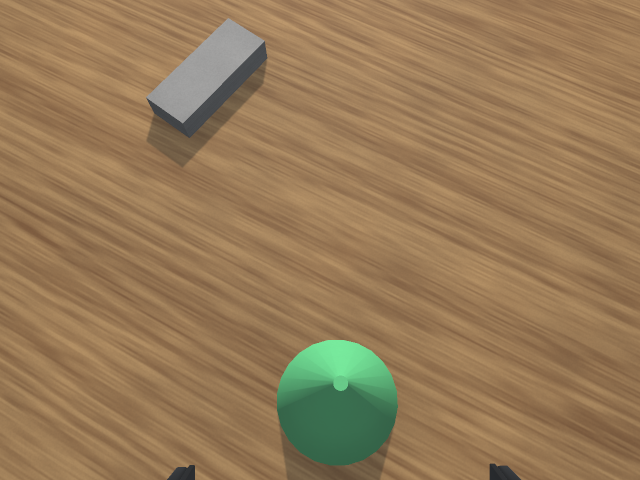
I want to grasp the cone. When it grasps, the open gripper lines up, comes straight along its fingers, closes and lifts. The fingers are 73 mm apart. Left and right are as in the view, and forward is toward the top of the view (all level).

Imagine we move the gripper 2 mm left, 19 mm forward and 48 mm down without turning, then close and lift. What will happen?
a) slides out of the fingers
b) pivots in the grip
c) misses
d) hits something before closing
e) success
e
